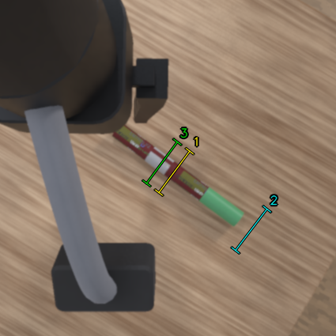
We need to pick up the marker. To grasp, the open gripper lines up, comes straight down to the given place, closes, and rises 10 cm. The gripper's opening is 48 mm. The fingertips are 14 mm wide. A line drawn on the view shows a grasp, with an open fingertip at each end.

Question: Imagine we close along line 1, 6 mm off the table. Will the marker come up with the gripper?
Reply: Yes.
